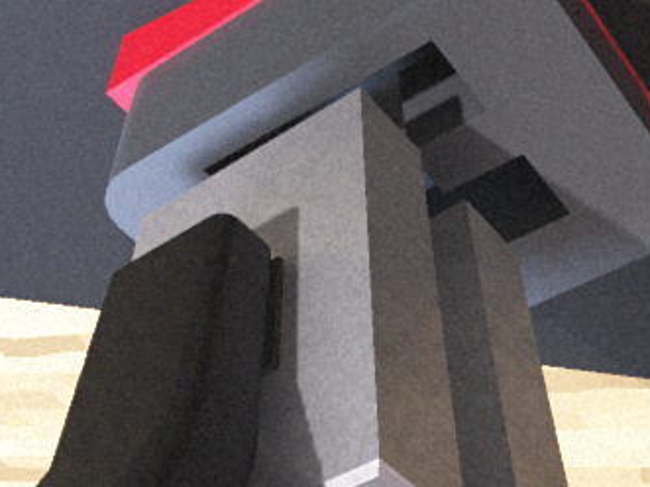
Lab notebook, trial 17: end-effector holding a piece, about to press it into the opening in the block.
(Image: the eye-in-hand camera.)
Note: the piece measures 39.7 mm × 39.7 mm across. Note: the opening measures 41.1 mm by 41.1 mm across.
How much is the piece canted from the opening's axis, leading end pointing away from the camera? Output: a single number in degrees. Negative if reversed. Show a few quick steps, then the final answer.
If it were straight, the piece would be seen about 46° from end-on
It's seen about 46° from end-on
Its back end leans 46 - 46 = 0°
Answer: 0
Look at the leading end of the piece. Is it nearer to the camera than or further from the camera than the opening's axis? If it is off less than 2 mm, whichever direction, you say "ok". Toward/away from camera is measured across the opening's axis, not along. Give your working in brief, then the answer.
Leading end at [331, 231], opening at [390, 192]
Gap along the axis ≈ 7.2 mm
Pushed straight in, it lands at [331, 196]
Its miss has a component of 2.5 px further from the camera
Scale that way ≈ 4.7 px/mm
Offset = 2.5 / 4.7 = 0.5 mm
Answer: ok
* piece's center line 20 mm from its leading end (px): [332, 344]
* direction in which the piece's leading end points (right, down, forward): [0.00, -0.55, 0.84]
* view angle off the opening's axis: 44°
